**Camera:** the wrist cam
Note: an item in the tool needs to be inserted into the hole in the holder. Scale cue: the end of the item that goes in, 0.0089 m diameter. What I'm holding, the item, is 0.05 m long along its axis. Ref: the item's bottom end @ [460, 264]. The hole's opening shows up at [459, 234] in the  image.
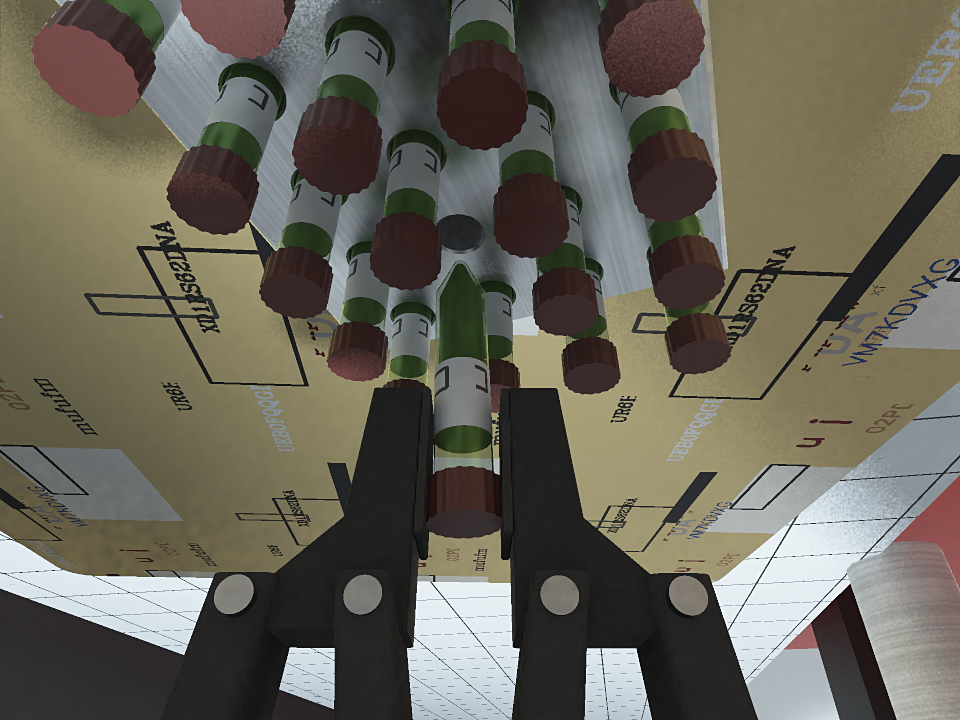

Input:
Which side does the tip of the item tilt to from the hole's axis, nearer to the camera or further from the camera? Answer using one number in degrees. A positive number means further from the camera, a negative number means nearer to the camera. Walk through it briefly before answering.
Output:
If it were straight, the item would be seen about 45° from end-on
It's seen about 45° from end-on
Its back end leans 45 - 45 = 0°
Answer: 0
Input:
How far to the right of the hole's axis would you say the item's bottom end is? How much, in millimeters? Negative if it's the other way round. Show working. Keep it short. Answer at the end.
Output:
Tip at [460, 264], hole at [459, 234]
Gap along the axis ≈ 14.2 mm
Pushed straight in, it lands at [461, 213]
Its miss has a component of 1.9 px to the right
Scale that way ≈ 4.9 px/mm
Offset = 1.9 / 4.9 = 0.4 mm
Answer: 0.4
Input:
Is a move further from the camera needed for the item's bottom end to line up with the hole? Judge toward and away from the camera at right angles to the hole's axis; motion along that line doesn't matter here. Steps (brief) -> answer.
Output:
Tip at [460, 264], hole at [459, 234]
Gap along the axis ≈ 14.2 mm
Pushed straight in, it lands at [461, 213]
Its miss has a component of 21.6 px nearer to the camera
Scale that way ≈ 3.76 px/mm
Offset = 21.6 / 3.76 = 5.7 mm
Answer: yes
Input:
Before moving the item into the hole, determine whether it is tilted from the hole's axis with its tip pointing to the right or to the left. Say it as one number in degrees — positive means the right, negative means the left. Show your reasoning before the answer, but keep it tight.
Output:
Tip at [460, 264]
50 mm back along its center line: [464, 522]
If it were straight, that would be at [452, 520]
The difference has a component of 12.0 px to the right
At about 7.17 px/mm, that's 12.0 / 7.17 = 1.7 mm
Its back end leans asin(1.7 / 50) = 2° that way, so its tip points to the left
Answer: -2
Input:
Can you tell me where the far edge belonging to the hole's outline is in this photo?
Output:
[458, 252]
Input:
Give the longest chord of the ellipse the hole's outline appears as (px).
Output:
48 px
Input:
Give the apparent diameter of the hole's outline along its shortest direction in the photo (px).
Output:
36 px
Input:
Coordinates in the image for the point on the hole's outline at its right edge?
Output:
[483, 235]
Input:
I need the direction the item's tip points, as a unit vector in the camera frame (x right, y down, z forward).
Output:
[-0.03, -0.81, 0.58]
